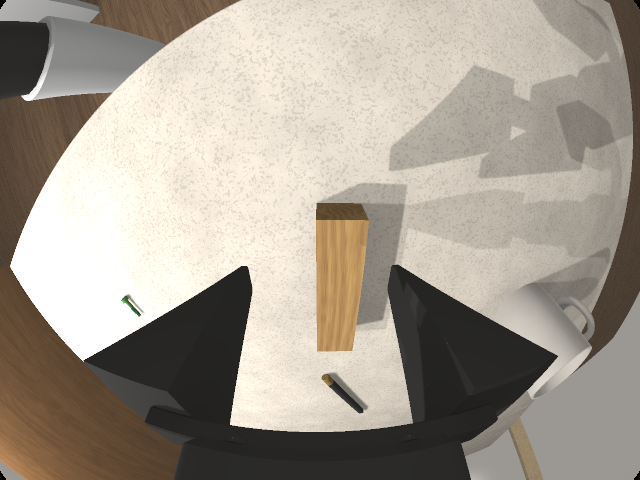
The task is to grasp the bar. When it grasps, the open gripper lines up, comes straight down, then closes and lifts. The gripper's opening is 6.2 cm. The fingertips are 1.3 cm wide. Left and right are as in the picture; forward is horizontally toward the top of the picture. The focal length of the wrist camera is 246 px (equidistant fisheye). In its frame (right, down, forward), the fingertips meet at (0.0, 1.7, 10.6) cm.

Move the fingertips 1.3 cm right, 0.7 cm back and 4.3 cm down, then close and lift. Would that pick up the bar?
No

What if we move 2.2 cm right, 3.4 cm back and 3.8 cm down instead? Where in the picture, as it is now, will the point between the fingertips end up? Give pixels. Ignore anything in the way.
(353, 283)

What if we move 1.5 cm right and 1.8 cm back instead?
(350, 308)
